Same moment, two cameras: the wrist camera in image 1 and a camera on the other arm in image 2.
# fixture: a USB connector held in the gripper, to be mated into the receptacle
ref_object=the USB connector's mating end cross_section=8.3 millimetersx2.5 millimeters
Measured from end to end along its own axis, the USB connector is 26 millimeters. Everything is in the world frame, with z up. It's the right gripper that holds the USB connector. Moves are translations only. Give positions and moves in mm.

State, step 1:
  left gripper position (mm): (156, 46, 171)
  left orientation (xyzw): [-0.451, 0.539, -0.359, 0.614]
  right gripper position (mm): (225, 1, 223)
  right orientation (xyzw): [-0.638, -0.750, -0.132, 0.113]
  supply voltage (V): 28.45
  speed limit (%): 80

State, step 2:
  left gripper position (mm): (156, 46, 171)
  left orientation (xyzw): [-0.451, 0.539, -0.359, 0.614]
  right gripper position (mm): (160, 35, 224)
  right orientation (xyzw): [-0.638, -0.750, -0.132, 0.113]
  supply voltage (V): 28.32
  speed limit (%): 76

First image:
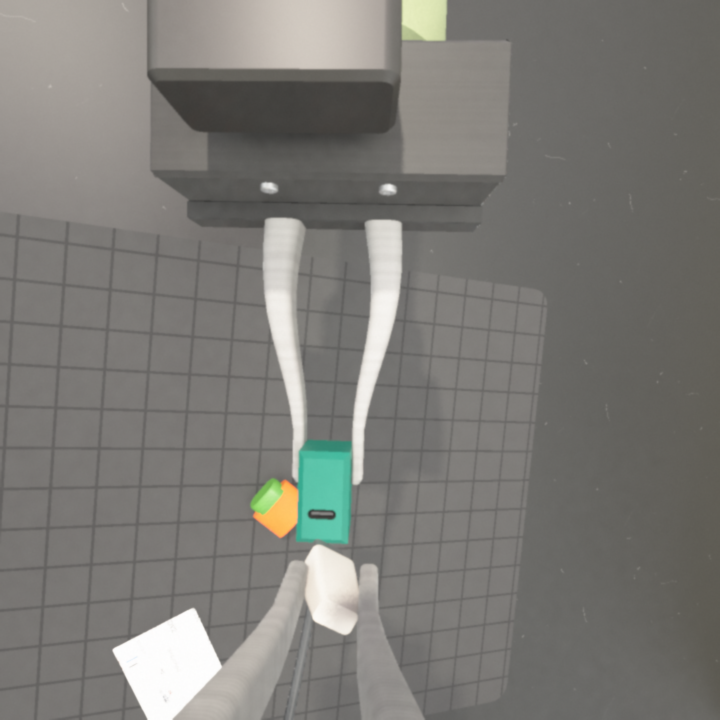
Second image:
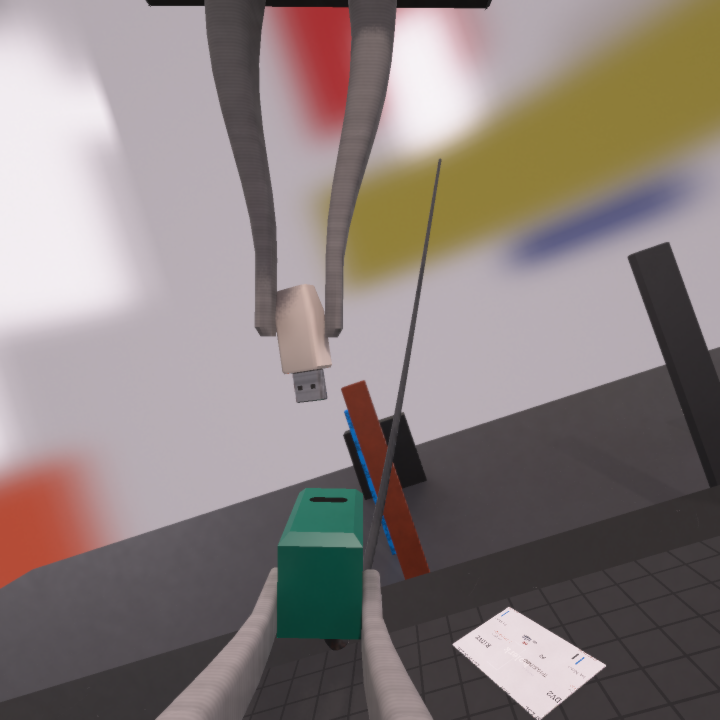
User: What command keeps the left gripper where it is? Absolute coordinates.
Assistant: (156, 46, 171)
